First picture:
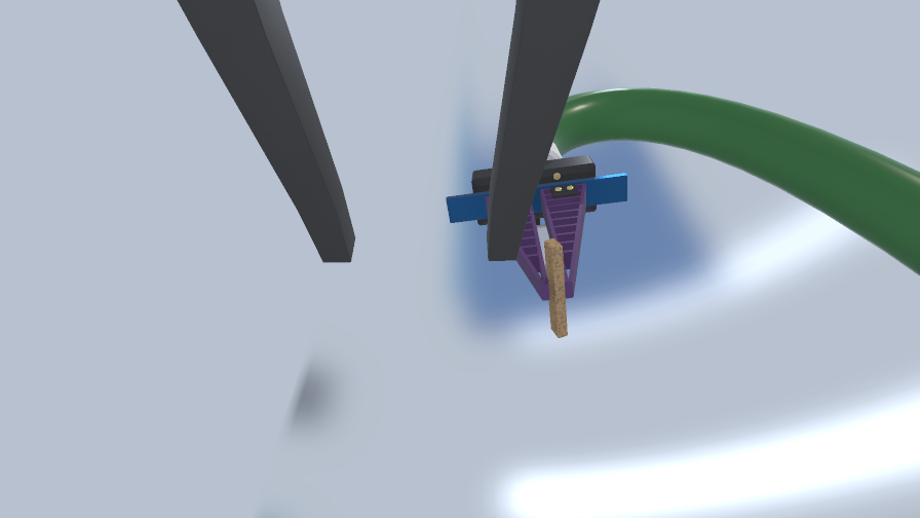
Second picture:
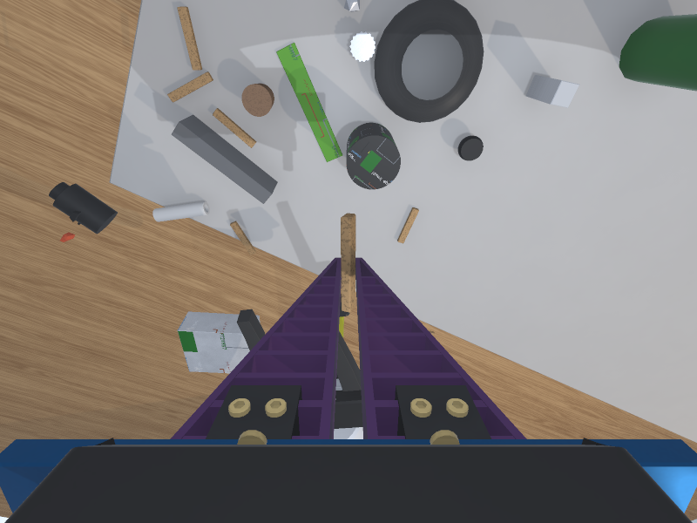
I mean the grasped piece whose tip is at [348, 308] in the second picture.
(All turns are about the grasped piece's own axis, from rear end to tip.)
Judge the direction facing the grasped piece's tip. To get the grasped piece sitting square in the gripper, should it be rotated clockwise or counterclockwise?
Clockwise

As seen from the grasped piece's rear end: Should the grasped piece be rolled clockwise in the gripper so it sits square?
No

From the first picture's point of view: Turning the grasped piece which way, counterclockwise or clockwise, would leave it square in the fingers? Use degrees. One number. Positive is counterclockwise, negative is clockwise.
-19.7

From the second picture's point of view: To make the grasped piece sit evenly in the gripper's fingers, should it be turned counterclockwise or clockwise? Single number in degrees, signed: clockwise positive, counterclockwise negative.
-19.7
